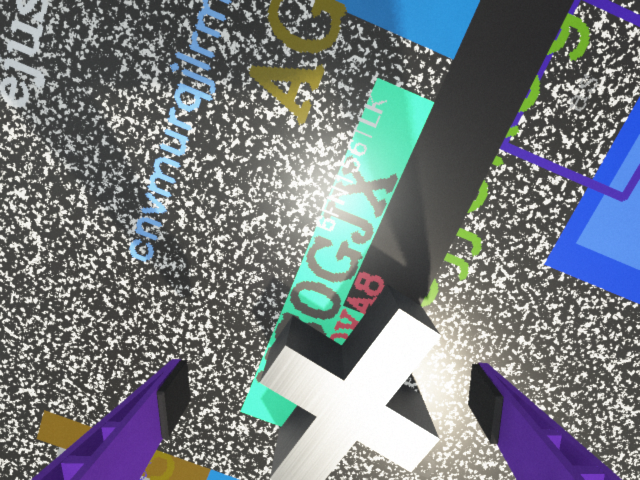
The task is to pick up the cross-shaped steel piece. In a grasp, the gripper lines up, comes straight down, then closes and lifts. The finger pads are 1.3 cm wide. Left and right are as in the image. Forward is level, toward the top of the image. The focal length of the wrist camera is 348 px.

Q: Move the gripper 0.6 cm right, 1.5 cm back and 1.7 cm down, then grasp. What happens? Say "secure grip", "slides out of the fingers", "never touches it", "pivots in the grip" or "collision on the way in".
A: secure grip

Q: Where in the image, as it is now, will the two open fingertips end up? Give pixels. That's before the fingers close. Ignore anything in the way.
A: [229, 387] and [462, 391]
